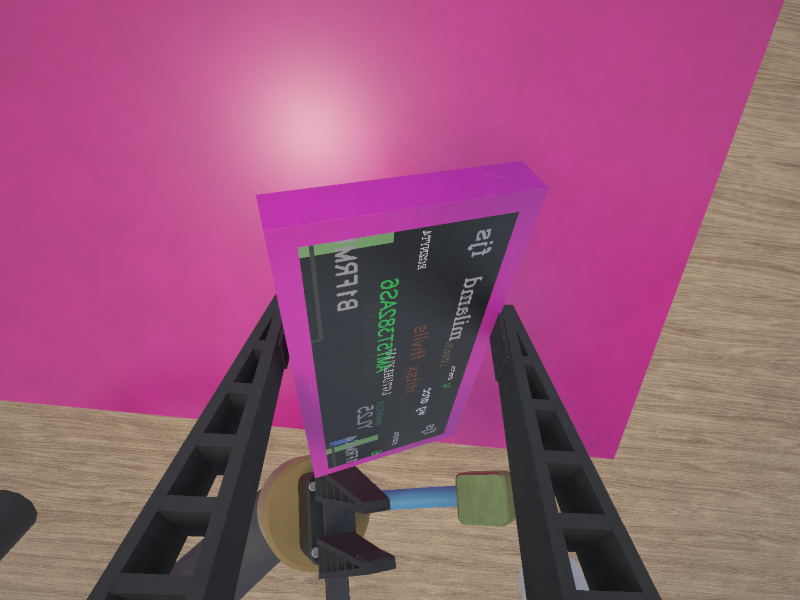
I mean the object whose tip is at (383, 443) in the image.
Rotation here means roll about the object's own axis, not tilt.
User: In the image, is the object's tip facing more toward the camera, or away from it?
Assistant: away
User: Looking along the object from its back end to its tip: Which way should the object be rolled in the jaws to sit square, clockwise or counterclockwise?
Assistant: clockwise
